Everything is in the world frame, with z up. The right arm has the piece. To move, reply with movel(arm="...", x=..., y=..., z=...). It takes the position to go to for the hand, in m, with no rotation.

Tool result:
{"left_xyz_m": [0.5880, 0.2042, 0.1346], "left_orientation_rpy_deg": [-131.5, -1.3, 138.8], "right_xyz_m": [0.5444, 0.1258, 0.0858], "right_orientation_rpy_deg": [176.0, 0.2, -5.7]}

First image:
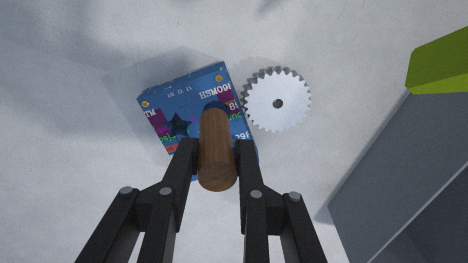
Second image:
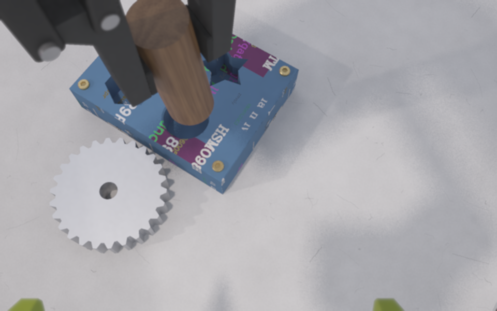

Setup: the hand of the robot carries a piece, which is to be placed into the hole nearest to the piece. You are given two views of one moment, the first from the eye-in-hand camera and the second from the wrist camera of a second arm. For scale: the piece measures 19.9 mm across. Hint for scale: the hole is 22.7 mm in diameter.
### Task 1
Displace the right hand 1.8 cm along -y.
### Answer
movel(arm="right", x=0.5444, y=0.1078, z=0.0858)
